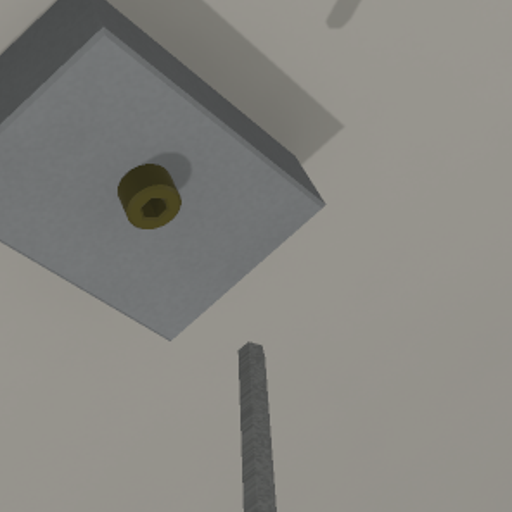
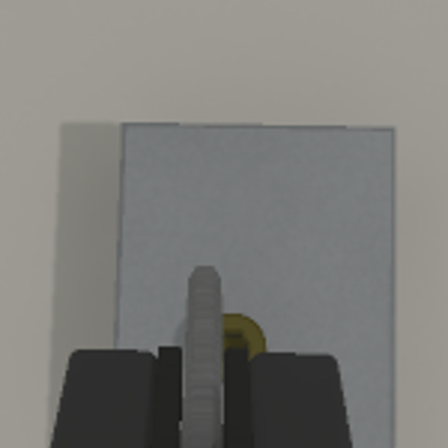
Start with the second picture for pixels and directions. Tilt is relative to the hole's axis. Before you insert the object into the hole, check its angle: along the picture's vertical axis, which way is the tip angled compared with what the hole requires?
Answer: Up

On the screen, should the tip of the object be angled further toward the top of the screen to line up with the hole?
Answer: No

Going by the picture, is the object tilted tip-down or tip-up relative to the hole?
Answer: tip-up

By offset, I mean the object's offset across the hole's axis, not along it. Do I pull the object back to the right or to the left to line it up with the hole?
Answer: right

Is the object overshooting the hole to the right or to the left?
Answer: left

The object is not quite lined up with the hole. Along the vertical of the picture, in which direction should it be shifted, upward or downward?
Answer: Downward

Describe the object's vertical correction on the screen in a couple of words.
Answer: Move it down

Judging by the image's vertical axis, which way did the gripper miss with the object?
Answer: Up
